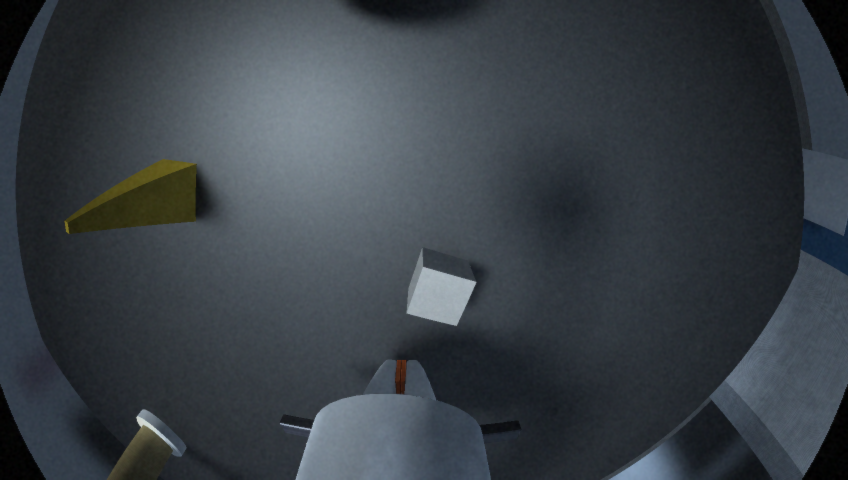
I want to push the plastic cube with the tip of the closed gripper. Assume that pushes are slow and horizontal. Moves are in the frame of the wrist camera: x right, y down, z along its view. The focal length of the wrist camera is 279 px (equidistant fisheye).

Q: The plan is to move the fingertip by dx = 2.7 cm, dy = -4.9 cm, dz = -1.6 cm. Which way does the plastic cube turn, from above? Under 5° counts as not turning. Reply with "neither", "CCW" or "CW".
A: CCW
